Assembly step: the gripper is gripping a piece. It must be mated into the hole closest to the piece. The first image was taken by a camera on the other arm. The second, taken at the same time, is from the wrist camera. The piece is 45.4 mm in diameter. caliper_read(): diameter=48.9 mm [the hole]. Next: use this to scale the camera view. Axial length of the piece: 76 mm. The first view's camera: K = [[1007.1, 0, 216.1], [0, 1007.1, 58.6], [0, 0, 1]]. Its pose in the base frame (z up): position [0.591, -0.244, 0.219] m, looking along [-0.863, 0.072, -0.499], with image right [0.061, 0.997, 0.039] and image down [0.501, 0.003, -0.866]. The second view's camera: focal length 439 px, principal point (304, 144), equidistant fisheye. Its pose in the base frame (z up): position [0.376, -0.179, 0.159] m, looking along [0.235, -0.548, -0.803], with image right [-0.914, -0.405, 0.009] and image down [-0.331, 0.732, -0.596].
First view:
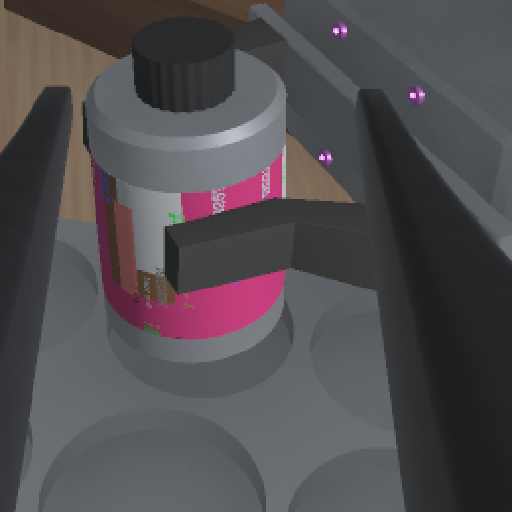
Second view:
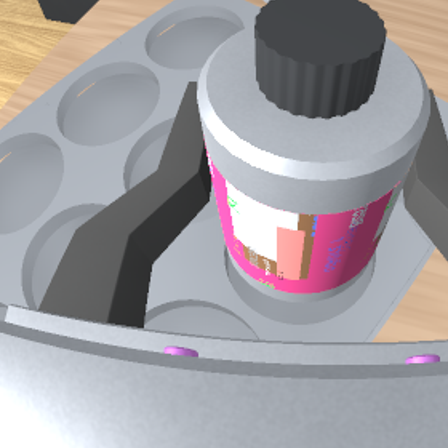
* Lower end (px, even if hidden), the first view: (195, 302)
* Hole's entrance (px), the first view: (200, 323)
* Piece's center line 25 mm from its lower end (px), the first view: (191, 225)
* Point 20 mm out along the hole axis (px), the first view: (203, 265)
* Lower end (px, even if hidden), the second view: (300, 234)
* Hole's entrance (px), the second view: (300, 250)
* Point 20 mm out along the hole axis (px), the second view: (300, 223)
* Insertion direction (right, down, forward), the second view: [-0.01, 0.60, 0.80]
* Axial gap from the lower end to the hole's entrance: 8.2 mm
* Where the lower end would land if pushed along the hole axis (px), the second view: (300, 245)
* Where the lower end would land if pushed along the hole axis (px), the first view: (194, 326)
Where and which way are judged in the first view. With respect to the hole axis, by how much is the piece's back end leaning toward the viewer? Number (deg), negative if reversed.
-1
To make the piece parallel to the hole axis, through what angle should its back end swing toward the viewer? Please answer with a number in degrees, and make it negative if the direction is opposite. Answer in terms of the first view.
+1
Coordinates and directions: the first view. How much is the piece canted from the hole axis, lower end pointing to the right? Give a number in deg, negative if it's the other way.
+4
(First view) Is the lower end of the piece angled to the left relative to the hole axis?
No
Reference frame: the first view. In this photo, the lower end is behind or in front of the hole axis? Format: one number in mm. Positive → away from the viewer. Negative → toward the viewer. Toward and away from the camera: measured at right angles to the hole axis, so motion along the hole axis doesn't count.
-0.9
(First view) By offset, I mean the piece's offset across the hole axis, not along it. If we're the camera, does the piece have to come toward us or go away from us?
away from us
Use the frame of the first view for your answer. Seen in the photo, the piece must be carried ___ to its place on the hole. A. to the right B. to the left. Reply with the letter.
A
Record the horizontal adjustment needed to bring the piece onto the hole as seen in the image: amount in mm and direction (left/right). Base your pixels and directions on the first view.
1.7 mm right
